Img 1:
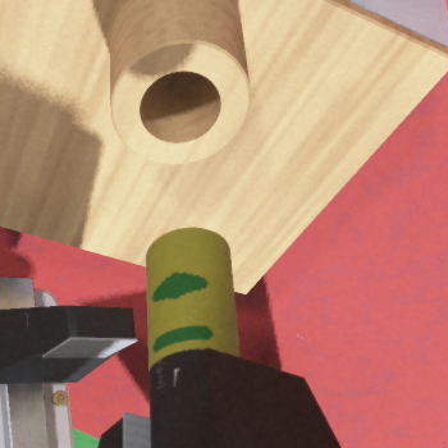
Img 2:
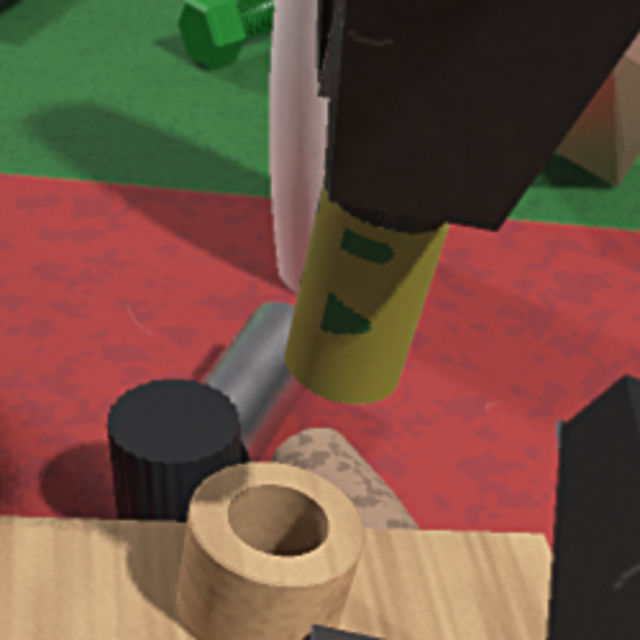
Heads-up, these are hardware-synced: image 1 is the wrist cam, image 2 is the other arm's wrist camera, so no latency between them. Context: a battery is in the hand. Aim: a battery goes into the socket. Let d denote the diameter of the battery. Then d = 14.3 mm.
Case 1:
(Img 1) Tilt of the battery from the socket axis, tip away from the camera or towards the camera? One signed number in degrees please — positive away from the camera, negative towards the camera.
-1.8
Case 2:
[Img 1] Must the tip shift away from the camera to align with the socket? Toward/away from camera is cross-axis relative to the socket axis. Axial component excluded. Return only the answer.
no
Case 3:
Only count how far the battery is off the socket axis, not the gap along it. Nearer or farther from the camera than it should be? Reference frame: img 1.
farther
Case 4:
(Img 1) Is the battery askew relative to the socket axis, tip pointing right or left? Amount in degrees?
0.2° right
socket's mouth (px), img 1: (180, 109)
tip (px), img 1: (187, 255)
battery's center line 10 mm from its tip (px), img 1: (190, 303)
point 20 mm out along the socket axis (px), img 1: (185, 189)
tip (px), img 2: (341, 367)
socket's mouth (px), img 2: (278, 519)
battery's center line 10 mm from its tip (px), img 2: (360, 298)
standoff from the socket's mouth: 30.1 mm
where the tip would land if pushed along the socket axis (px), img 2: (297, 541)
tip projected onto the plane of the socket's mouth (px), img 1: (179, 131)
